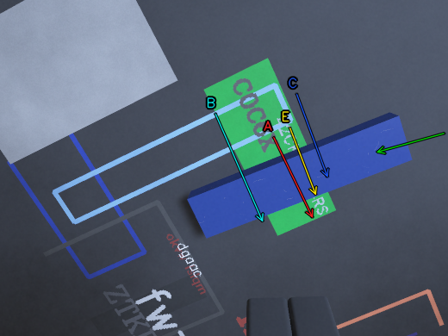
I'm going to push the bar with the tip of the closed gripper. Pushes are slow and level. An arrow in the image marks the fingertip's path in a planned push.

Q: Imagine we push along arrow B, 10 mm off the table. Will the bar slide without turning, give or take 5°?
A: No.
